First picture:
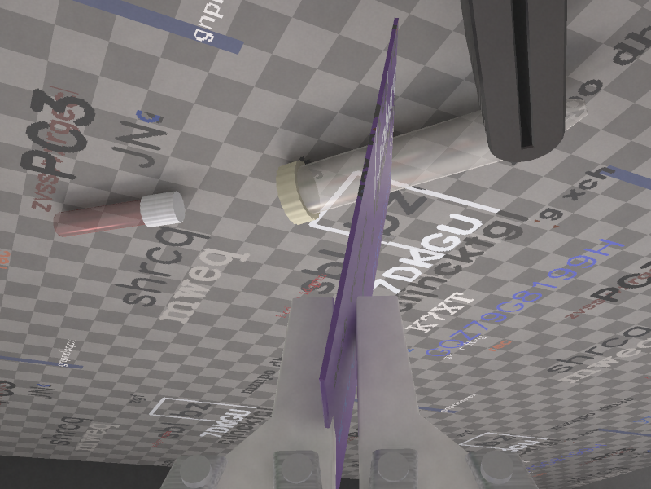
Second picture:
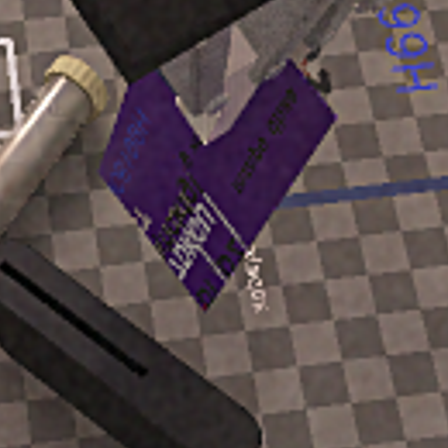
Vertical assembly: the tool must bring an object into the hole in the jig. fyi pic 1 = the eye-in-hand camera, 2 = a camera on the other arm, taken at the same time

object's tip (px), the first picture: (392, 113)
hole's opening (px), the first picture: (523, 78)
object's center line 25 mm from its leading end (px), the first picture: (378, 188)
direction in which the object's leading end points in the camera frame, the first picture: [0.18, -0.79, 0.59]
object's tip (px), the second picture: (151, 241)
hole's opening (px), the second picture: (72, 318)
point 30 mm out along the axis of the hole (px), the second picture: (65, 267)
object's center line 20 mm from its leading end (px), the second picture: (170, 202)
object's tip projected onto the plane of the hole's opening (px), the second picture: (151, 250)
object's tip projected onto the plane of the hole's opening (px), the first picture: (390, 97)
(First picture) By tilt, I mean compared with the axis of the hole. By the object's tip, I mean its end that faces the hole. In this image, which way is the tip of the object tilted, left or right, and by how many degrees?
Right, 11 degrees
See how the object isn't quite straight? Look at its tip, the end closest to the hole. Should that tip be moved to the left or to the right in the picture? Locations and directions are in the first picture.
Left
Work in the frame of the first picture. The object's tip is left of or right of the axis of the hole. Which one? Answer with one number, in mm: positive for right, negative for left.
-32.4
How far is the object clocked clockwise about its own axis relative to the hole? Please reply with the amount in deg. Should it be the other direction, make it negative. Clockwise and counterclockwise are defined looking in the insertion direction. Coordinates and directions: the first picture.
13
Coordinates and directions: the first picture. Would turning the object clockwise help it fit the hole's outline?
No.
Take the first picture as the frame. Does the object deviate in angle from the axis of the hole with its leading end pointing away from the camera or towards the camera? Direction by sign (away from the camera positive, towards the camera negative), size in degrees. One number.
9
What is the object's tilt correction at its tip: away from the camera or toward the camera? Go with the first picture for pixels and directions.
The tip needs 9° toward the camera.
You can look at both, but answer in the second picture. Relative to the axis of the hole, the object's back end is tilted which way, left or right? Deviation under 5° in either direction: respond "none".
right
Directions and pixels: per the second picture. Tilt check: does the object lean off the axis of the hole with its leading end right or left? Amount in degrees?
14° left
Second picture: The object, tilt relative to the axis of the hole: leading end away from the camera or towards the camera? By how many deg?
2° towards
